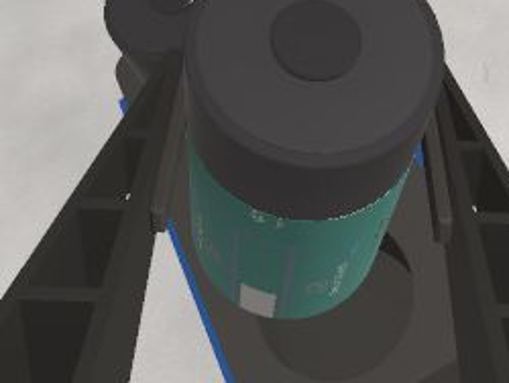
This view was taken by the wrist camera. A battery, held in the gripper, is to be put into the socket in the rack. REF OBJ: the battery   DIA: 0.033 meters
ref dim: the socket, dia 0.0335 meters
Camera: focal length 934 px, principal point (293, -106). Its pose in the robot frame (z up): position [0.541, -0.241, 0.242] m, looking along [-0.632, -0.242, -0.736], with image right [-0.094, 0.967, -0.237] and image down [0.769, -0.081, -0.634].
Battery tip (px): (286, 220)
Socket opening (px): (333, 293)
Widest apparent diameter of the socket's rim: 169 px
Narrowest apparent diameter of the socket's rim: 156 px
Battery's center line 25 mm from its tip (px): (295, 161)
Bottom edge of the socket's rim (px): (335, 381)
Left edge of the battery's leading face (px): (192, 218)
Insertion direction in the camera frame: [0.24, 0.63, 0.74]
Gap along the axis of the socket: 39.9 mm
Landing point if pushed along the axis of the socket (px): (332, 293)
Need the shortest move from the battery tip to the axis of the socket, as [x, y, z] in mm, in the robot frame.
[0.0, 0.1, 0.0]
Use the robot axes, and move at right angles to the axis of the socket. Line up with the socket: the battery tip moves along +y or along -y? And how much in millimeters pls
0.1 mm +y
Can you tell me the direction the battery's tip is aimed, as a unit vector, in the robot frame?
[0.01, -0.30, -0.95]
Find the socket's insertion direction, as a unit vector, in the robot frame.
[0.00, 0.00, -1.00]
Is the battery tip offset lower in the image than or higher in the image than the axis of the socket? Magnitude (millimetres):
0.0 mm
